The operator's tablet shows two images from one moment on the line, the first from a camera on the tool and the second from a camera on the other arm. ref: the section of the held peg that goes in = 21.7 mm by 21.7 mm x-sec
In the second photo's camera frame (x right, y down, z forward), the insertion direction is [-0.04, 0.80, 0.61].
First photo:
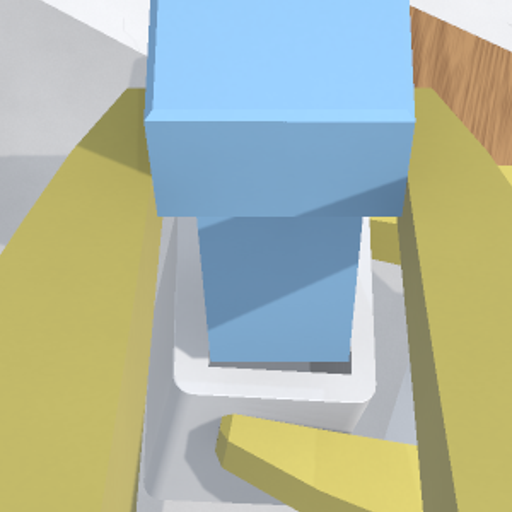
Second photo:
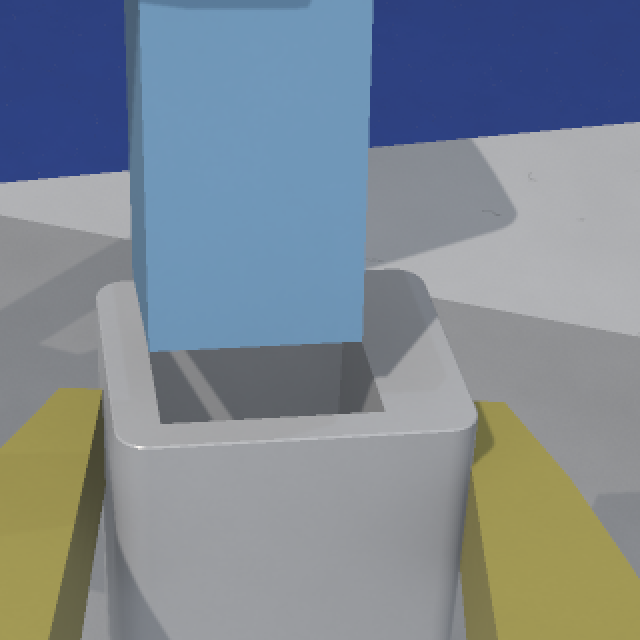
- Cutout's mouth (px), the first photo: [280, 304]
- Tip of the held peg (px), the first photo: [279, 298]
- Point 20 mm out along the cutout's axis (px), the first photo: [301, 249]
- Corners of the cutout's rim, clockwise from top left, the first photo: [210, 236], [347, 246], [351, 374], [208, 366]
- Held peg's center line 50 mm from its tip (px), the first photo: [279, 137]
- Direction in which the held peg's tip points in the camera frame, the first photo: [-0.01, 0.50, 0.87]
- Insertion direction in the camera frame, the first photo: [-0.18, 0.49, 0.85]
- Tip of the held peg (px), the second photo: [242, 306]
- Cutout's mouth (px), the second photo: [258, 356]
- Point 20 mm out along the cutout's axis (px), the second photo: [263, 188]
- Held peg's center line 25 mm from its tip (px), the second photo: [242, 71]
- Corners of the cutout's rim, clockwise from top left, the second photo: [140, 305], [345, 295], [385, 411], [160, 424]
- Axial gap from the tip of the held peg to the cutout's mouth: 5.7 mm
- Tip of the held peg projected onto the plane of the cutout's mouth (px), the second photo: [241, 352]
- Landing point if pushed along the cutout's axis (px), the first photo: [274, 313]
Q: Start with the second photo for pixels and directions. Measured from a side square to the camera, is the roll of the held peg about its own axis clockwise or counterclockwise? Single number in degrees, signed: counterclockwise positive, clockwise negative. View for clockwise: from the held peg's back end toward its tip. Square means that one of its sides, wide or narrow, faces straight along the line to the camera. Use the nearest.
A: +7
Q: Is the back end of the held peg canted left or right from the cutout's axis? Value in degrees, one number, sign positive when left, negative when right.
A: +1
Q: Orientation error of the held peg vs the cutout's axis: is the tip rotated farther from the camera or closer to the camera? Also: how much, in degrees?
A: Closer, 9°
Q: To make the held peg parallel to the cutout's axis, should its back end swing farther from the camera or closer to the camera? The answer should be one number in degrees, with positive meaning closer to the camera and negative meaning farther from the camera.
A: +9
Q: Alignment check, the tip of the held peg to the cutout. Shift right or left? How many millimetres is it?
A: Right, 1.8 mm
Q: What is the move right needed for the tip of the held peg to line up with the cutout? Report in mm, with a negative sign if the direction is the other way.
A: +1.8
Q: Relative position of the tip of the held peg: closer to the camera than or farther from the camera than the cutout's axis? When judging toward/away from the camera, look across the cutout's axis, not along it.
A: Farther
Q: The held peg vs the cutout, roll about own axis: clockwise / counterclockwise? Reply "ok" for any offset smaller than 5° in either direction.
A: ok
